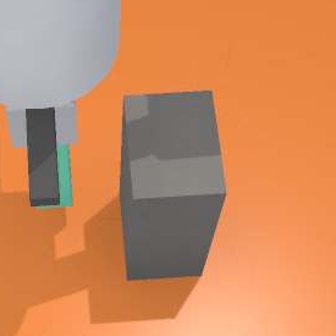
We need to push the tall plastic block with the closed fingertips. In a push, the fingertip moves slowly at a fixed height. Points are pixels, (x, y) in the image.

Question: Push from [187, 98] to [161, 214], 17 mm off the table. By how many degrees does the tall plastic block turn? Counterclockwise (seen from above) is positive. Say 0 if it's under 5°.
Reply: 0
